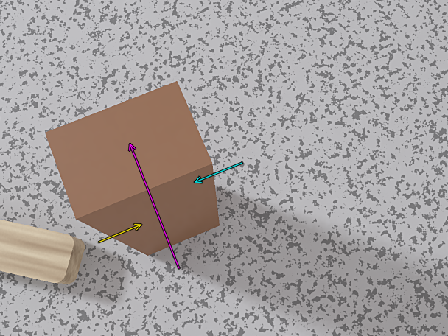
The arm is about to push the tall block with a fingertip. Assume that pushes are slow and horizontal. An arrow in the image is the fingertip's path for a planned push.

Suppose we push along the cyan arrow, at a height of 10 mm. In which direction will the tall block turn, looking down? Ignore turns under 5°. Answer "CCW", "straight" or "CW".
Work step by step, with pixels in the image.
The push goes from [242, 162] to [195, 181].
In the image, it goes mostly left.
The center of mass is at [158, 193]. Projected to the push's height, it's at [172, 213].
The push's line passes above the center of mass.
Pushing left, above the center of mass, turns it counterclockwise.
Answer: CCW
